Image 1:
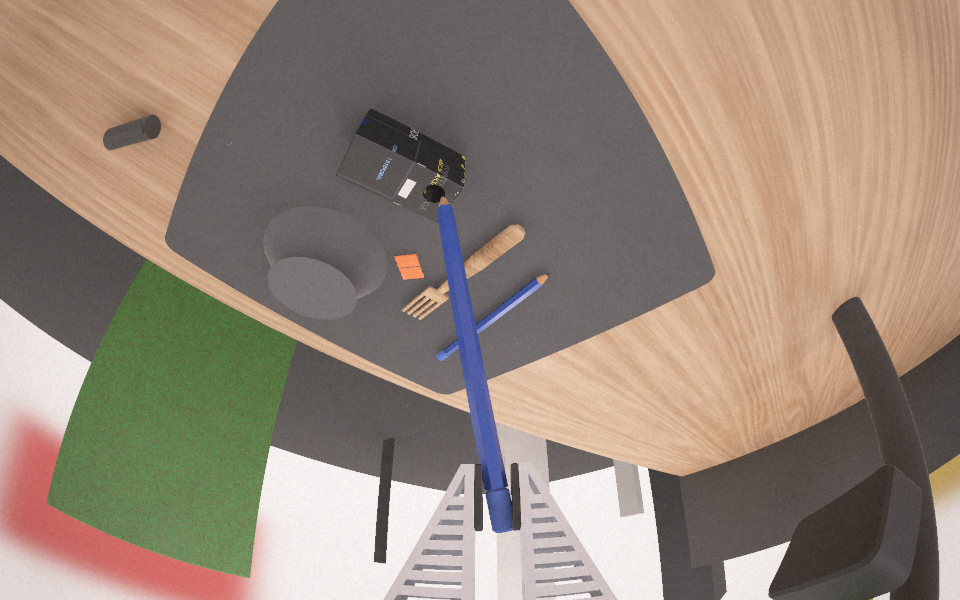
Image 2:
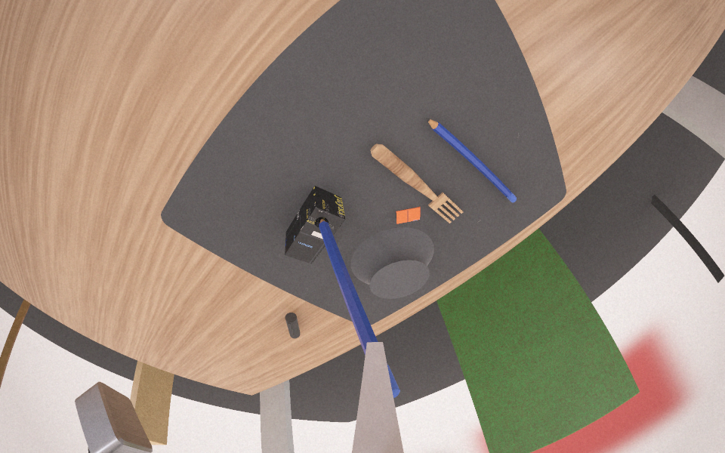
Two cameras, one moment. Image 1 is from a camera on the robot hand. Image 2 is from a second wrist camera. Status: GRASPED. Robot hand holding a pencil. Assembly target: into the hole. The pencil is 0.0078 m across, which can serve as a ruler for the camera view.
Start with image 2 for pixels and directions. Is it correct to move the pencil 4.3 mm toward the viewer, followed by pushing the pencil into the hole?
No. That move goes the wrong way. Tilt the pencil's back end 8° to the left and 10° away from the viewer, pivoting on its leading end. Move the pencil 4.3 mm away from the viewer. Then push it straight in.
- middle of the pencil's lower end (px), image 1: x=442, y=195
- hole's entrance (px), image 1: x=433, y=193
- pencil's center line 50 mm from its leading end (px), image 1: x=457, y=279
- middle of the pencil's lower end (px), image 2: x=321, y=219
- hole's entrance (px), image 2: x=321, y=222
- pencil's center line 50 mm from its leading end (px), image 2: x=335, y=256
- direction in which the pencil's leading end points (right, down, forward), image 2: [-0.30, -0.49, 0.82]
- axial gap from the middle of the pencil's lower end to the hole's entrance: 1.1 mm
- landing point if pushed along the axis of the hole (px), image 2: x=321, y=218
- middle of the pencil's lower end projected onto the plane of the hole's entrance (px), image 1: x=442, y=194
